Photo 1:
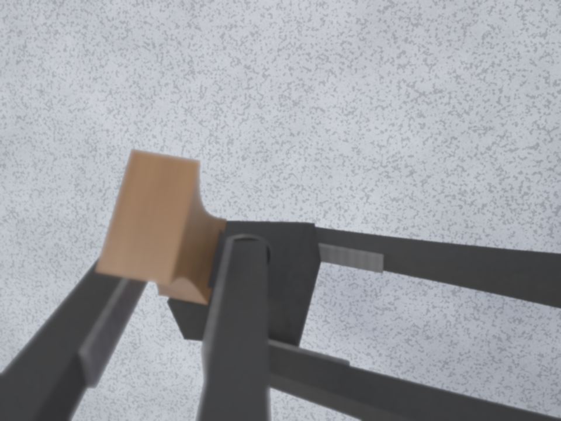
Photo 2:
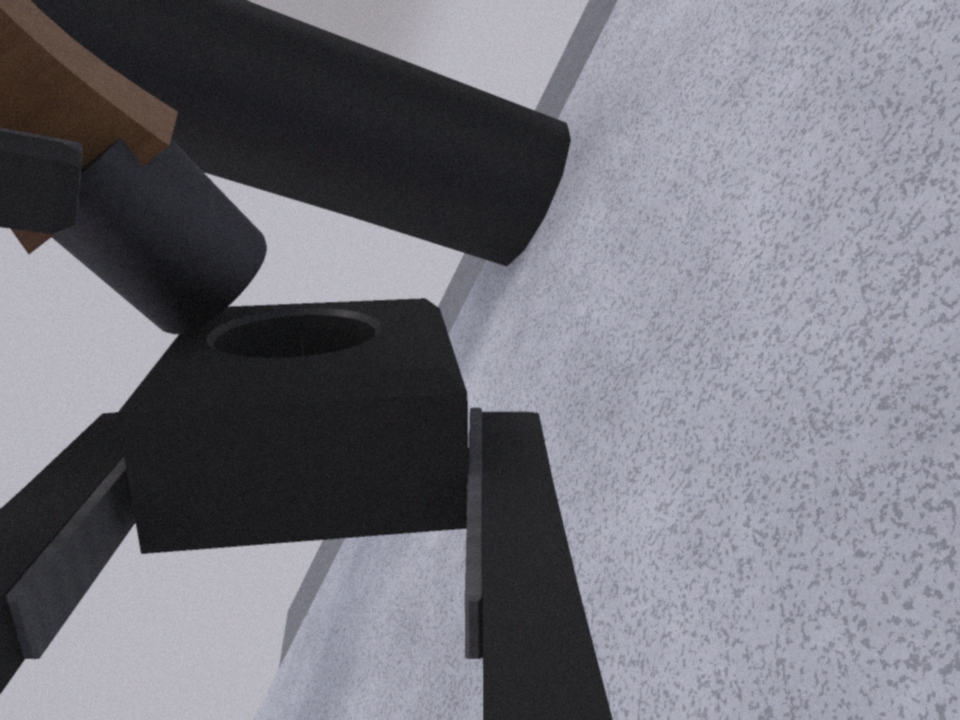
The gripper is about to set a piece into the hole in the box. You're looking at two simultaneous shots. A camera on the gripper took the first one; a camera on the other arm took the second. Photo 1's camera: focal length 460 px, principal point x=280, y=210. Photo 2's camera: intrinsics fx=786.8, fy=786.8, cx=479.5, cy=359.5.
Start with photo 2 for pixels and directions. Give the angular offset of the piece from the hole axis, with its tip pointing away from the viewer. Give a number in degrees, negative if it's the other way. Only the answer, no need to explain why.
14
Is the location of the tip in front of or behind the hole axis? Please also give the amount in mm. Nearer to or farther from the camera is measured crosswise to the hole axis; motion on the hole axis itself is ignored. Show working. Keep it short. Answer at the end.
Photo 2: tip at x=216, y=284, hole at x=295, y=330
Photo 1: tip at x=205, y=267, hole at x=236, y=257
Let g be the gap along the axis, d the offset away from photo 2's camera, and s the offset to the right in photo 2
s ≈ -7.8 mm
In photo 2 it looks 5.7 mm out along the axis: 0.96 g + 0.28 d + 0.01 s = 5.7
In photo 1 it looks -7.5 mm across the axis (right is positive): -0.93 d + 0.37 s = -7.5
Solving: g = 4.6 mm, d = 5.0 mm
Answer: 5.0 mm behind
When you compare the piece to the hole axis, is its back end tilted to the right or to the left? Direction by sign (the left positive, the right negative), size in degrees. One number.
37
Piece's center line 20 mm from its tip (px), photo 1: x=188, y=251
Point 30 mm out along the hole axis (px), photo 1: x=204, y=154
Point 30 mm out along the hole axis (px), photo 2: x=269, y=31
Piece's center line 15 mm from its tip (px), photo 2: x=106, y=182
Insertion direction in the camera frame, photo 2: [0.01, 0.95, 0.32]
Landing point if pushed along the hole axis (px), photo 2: x=221, y=324
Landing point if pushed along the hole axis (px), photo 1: x=210, y=281
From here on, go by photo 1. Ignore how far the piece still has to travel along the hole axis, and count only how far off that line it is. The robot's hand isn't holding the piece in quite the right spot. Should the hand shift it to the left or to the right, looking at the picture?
It should shift it to the right.
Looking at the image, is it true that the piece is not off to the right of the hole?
Yes
